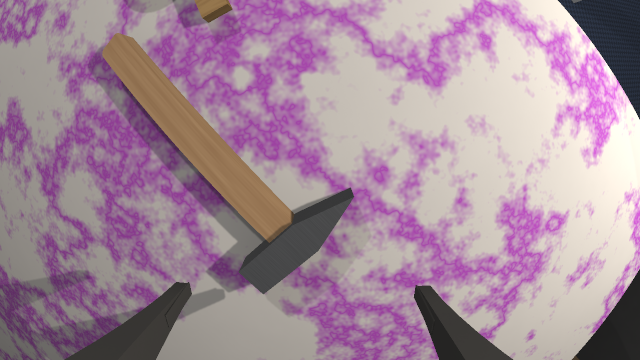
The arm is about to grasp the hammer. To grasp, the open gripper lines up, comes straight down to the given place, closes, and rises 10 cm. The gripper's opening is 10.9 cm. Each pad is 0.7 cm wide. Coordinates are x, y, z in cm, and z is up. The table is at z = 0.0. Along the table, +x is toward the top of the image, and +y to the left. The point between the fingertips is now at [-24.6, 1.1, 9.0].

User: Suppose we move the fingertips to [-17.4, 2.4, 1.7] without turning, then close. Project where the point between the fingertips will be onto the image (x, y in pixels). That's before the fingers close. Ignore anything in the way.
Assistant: [286, 126]

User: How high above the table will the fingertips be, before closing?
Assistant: 1.7 cm

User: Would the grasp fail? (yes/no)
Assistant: yes
